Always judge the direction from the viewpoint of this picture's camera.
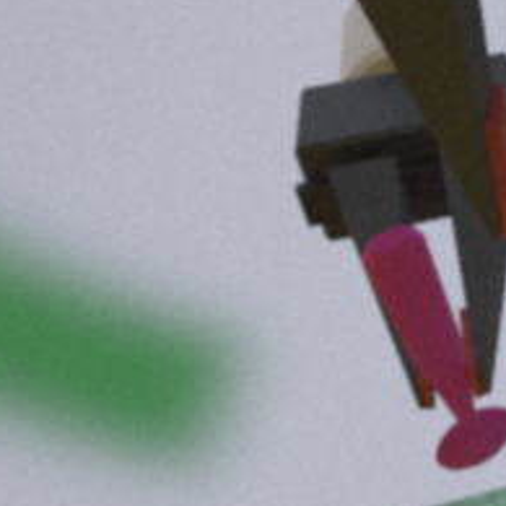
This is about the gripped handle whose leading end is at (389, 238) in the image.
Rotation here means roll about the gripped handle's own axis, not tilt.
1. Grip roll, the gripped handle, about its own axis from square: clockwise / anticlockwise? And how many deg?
anticlockwise, 18.3 degrees
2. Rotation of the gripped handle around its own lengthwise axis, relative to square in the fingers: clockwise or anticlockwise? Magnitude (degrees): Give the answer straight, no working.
anticlockwise, 18.3 degrees
